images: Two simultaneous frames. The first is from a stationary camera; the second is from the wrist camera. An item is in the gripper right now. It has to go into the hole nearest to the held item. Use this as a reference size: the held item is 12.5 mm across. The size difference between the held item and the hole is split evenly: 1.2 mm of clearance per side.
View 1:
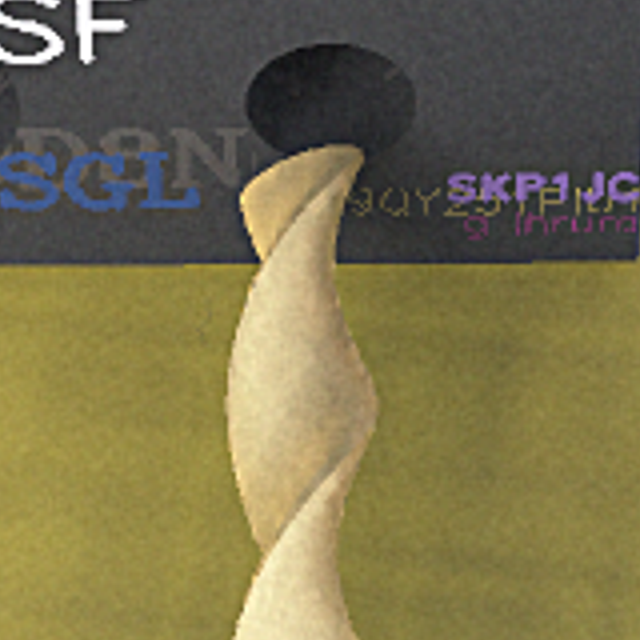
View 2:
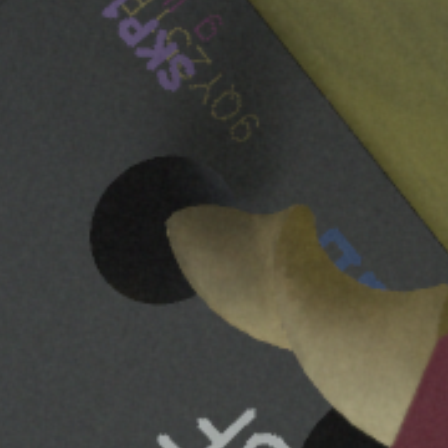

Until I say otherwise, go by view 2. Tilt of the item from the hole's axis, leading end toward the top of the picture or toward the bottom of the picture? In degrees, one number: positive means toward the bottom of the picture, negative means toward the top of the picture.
0

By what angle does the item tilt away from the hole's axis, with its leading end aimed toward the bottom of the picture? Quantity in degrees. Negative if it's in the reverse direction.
0

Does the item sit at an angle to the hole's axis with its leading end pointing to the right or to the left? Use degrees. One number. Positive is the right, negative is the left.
0

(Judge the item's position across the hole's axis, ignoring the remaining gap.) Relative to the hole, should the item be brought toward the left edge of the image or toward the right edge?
It should be brought toward the left edge.
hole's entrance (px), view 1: (331, 104)
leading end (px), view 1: (301, 179)
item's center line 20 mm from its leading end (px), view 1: (302, 355)
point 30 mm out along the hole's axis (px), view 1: (331, 368)
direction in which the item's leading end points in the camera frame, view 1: [-0.01, -0.67, 0.74]
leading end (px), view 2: (227, 236)
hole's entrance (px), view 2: (166, 230)
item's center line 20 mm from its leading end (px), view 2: (298, 283)
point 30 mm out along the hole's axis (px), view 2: (268, 306)
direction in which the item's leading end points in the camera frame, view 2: [-0.48, -0.12, 0.87]
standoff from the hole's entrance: 5.5 mm
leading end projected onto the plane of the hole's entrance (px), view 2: (209, 224)
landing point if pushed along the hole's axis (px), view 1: (301, 133)
